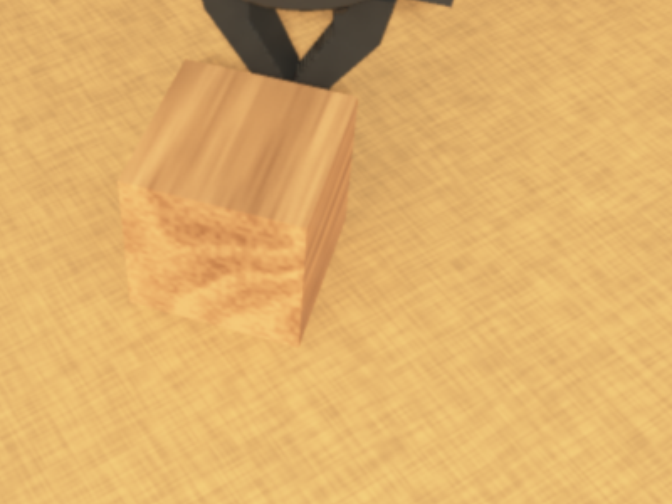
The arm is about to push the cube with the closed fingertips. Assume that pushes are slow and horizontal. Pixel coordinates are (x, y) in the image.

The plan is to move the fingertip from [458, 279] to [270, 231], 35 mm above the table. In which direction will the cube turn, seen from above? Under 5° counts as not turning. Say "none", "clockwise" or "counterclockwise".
clockwise
